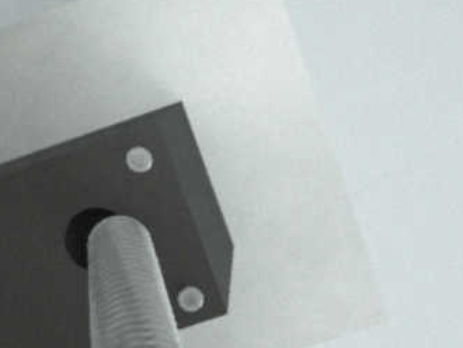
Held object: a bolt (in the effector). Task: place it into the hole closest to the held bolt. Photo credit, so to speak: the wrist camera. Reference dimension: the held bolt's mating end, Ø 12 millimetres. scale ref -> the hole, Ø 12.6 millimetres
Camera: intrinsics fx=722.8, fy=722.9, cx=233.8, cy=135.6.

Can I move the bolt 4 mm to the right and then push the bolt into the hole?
Not yet. That move goes the wrong way. Tilt the bolt's back end 14 deg to the left and 5 deg toward the top of the picture, pivoting on its tip. Shift the bolt 4 mm to the left. Then slide it straight in.
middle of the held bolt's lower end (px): [119, 244]
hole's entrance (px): [97, 240]
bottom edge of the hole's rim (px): [98, 272]
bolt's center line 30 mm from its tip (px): [131, 317]
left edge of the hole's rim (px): [64, 239]
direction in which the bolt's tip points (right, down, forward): [-0.21, -0.21, 0.95]
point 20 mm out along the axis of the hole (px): [71, 274]
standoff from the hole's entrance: 1 mm
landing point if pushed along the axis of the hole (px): [120, 242]
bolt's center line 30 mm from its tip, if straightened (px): [81, 302]
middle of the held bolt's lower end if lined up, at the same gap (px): [95, 242]
